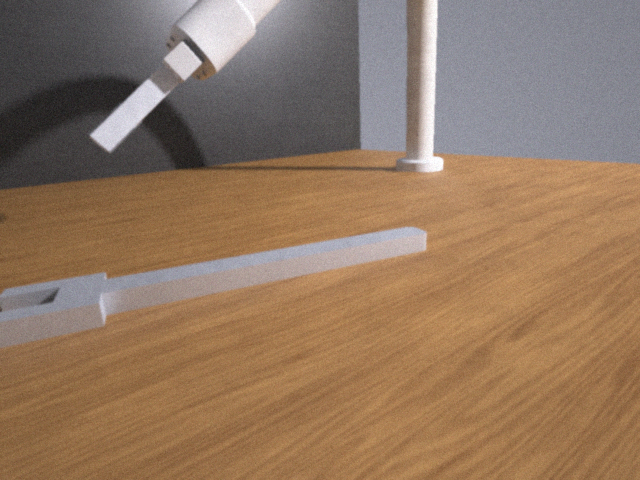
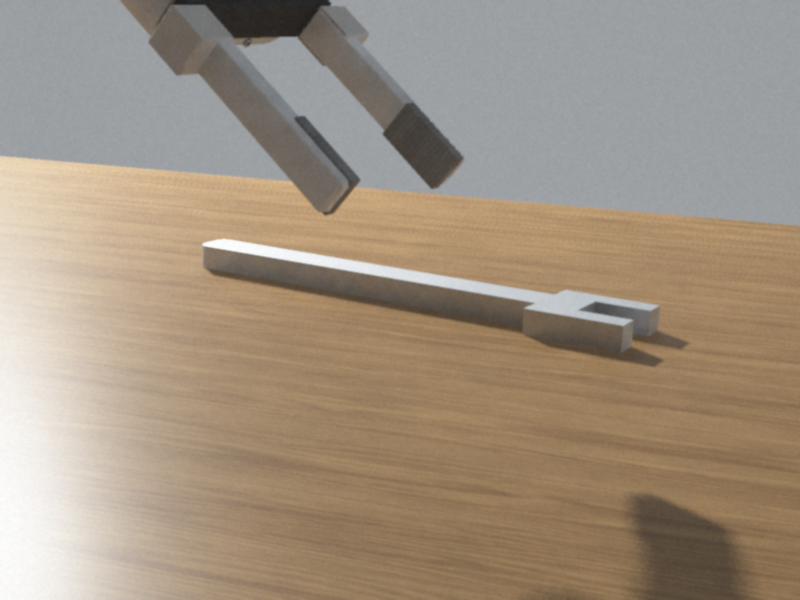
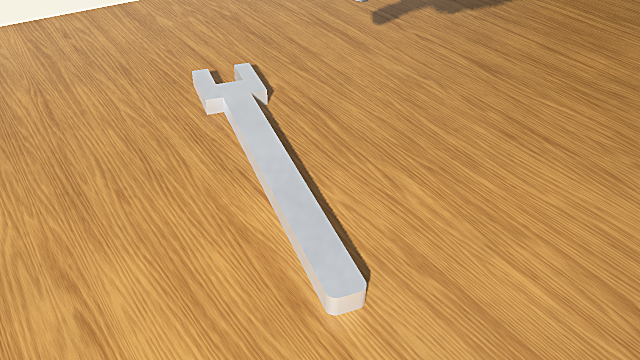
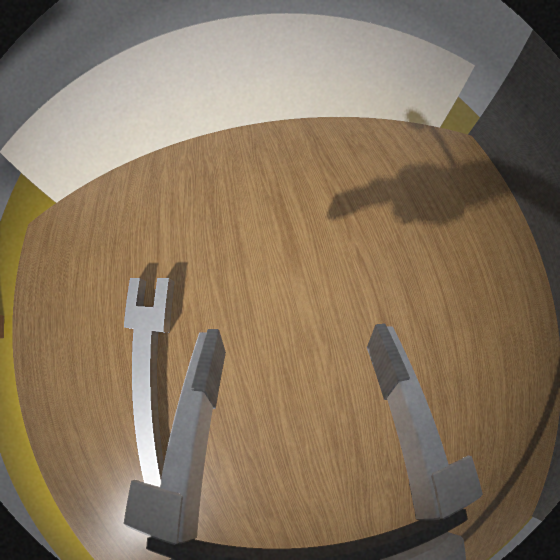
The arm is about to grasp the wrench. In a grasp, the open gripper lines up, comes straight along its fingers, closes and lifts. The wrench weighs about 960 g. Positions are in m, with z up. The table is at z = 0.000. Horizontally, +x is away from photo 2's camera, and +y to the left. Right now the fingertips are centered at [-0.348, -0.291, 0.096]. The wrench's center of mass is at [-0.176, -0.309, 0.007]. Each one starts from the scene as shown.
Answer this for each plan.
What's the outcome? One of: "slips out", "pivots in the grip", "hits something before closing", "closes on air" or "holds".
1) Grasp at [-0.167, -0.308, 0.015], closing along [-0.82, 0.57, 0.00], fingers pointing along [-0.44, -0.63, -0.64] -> holds
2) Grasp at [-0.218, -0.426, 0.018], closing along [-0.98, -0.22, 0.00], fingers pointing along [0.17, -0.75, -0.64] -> slips out
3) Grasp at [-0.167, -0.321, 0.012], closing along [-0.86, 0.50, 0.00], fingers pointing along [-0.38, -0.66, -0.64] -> holds
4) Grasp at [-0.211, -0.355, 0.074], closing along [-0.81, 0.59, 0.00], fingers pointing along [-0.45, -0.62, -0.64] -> closes on air
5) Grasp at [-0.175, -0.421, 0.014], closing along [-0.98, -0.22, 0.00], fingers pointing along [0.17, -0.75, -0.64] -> hits something before closing
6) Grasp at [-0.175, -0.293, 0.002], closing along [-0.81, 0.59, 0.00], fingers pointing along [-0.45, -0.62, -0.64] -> hits something before closing
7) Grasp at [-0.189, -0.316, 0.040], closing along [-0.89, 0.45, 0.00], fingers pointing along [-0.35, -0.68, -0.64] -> closes on air
